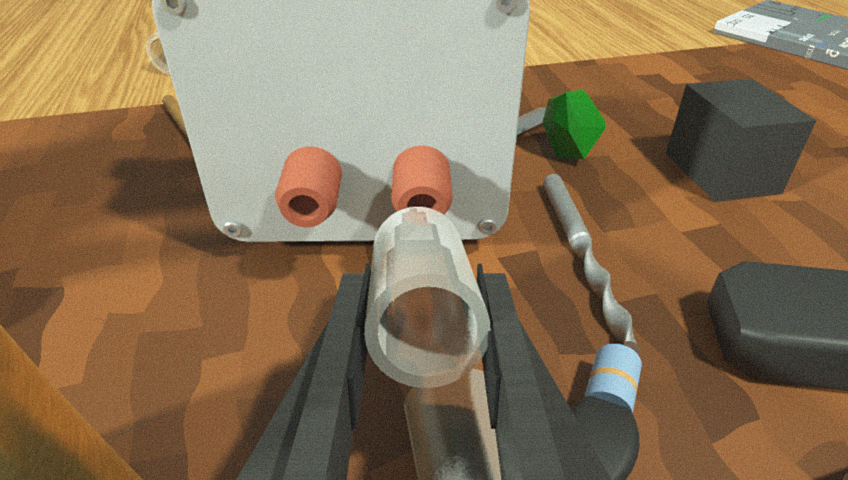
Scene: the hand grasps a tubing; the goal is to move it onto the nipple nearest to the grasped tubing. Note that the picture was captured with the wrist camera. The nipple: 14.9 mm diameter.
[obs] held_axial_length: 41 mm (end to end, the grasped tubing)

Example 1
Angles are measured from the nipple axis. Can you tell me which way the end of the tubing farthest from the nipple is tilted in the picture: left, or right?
Right

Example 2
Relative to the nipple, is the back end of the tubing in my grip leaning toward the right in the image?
Yes

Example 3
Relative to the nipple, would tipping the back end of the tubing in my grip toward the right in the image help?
No

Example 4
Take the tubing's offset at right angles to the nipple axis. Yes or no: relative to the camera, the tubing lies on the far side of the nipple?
Yes

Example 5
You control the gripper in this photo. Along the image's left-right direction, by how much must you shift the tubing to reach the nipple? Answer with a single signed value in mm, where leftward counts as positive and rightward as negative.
-1.3 mm

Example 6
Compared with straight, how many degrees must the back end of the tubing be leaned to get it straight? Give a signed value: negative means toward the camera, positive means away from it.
+21°

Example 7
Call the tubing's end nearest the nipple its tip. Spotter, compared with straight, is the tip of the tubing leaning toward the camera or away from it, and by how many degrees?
Away from the camera, 21°
